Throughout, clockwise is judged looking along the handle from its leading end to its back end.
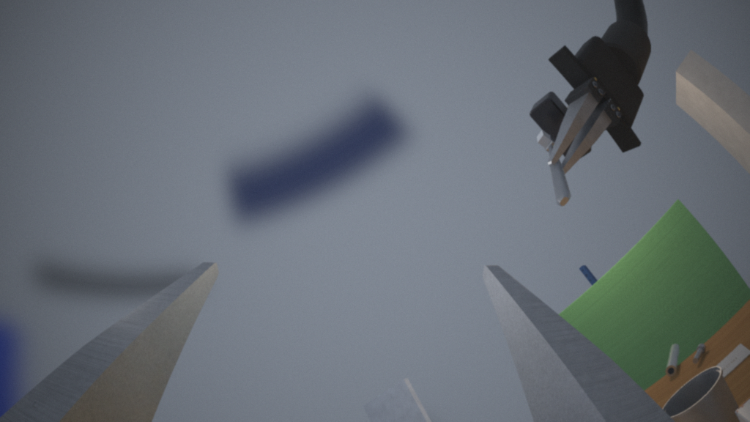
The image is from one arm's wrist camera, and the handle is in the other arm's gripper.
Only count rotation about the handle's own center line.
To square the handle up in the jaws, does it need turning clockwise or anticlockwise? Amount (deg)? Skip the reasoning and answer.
13° clockwise
